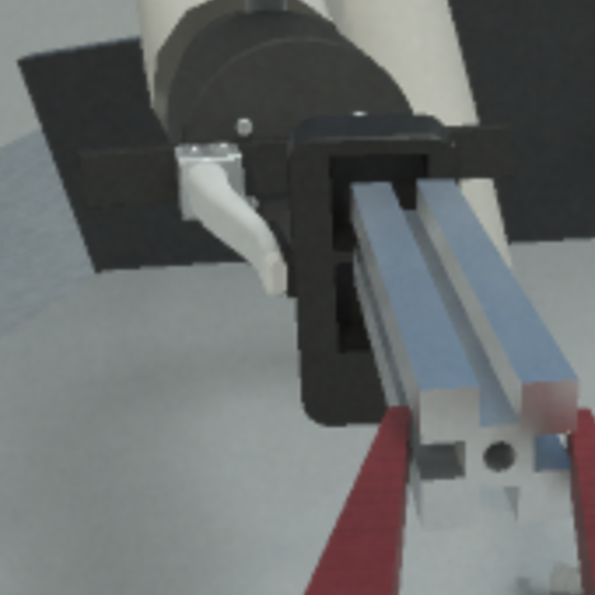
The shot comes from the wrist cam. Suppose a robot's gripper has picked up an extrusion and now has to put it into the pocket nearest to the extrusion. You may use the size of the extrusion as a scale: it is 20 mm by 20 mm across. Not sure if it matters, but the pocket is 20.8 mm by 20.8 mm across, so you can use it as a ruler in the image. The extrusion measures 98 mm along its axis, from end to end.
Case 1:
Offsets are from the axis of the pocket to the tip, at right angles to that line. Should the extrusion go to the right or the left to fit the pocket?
It should go to the left.
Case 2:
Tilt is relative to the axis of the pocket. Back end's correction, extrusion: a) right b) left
b
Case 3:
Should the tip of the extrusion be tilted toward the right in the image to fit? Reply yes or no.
yes
